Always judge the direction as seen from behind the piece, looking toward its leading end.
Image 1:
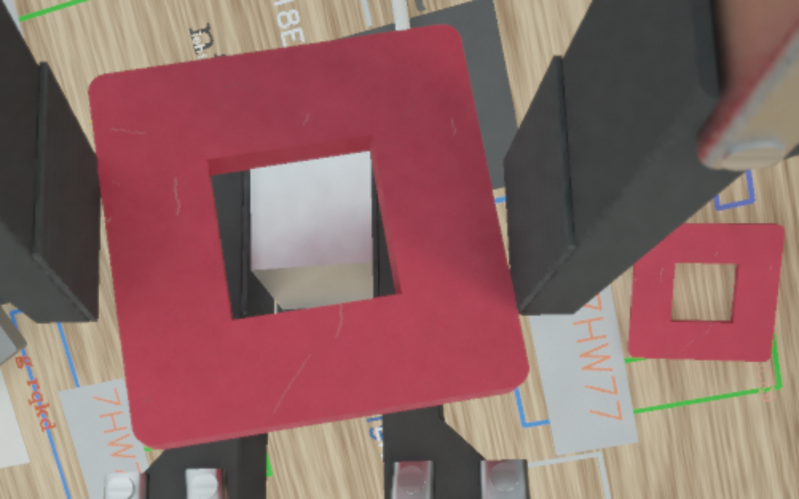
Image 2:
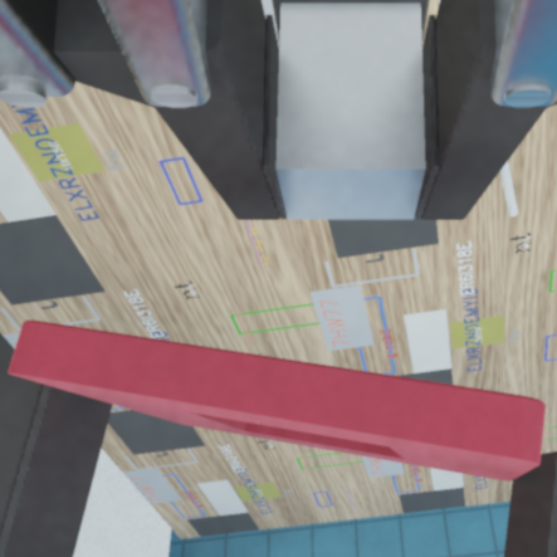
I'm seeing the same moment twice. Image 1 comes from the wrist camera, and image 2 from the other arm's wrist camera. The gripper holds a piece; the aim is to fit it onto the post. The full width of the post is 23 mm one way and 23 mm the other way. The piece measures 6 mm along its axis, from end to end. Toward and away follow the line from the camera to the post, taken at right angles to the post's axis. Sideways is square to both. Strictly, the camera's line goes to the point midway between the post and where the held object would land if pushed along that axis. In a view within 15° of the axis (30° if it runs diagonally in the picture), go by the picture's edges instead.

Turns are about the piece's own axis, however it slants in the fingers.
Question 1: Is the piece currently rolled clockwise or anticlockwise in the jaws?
anticlockwise
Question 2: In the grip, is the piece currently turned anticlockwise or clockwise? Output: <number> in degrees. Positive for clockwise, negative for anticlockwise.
-8
